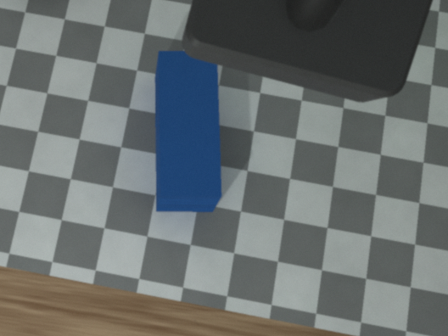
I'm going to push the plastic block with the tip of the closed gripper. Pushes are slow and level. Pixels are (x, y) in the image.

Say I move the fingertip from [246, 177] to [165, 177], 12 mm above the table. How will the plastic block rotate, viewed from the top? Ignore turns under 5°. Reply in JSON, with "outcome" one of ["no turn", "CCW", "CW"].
{"outcome": "CW"}
